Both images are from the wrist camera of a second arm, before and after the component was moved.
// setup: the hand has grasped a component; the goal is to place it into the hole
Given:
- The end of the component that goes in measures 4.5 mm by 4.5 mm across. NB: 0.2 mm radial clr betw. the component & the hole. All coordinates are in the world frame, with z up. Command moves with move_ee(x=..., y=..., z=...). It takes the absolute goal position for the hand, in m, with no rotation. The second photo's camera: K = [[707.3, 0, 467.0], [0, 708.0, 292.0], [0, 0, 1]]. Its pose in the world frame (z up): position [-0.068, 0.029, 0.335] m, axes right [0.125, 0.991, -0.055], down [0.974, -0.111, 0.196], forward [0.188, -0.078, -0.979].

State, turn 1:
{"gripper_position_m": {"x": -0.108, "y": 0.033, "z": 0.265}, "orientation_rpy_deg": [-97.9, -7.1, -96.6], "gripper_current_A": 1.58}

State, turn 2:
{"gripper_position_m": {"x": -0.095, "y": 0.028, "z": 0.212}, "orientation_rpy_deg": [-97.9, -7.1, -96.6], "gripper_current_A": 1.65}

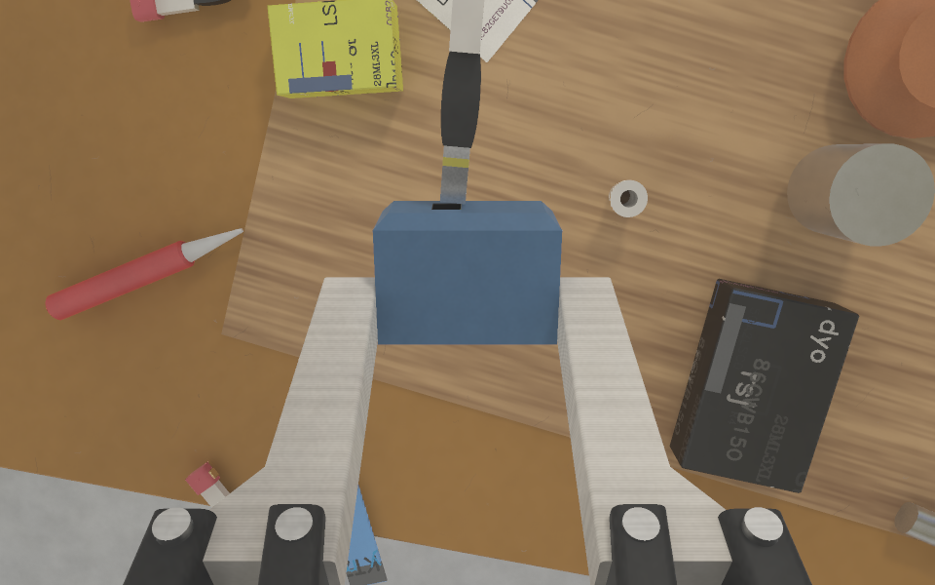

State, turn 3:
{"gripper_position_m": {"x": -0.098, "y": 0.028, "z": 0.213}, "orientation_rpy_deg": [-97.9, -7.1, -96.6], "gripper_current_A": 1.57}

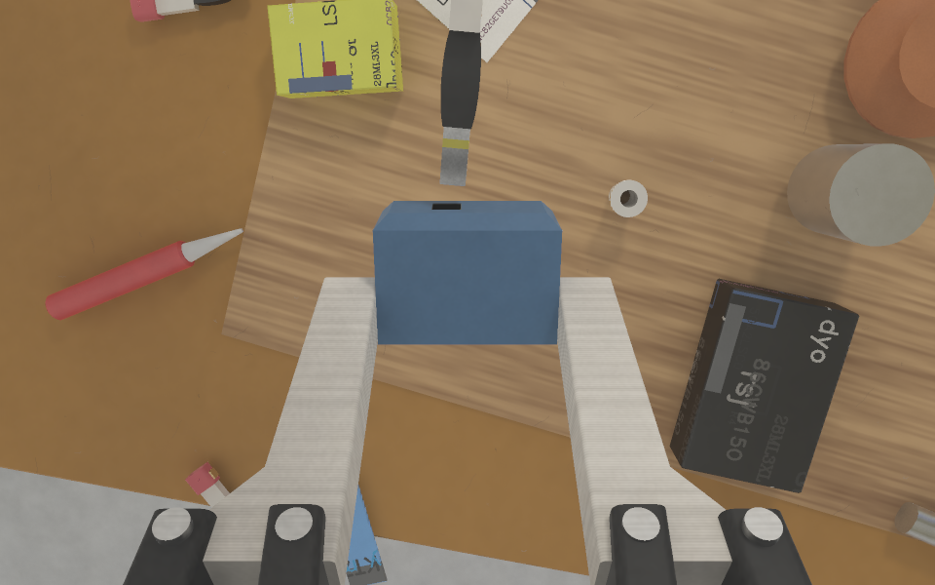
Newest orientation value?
[-97.9, -7.1, -96.6]
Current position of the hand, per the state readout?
{"x": -0.098, "y": 0.028, "z": 0.213}
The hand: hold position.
move_ee(x=-0.098, y=0.028, z=0.213)
